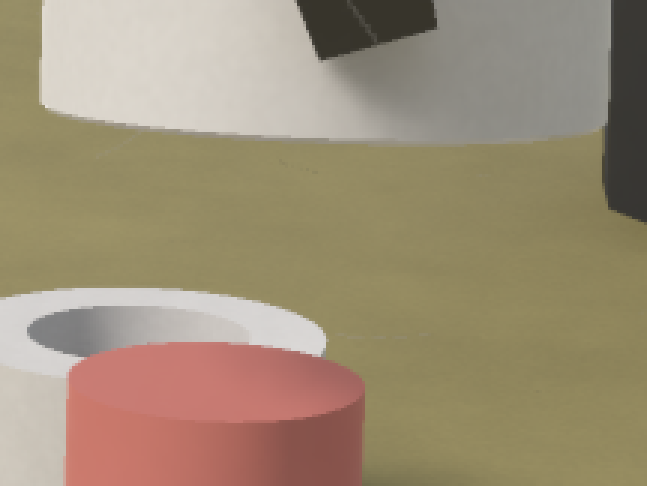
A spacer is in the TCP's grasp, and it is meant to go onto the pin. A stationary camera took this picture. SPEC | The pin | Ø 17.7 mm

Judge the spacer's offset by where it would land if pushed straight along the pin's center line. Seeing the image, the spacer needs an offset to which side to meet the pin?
The left

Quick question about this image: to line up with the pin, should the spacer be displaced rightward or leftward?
It should be displaced leftward.

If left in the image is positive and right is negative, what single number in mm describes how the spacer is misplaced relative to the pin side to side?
-5.7 mm

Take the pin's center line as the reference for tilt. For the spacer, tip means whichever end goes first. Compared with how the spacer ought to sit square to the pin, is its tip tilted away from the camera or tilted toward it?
Toward it

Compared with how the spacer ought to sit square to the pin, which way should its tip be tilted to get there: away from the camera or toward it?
Away from the camera
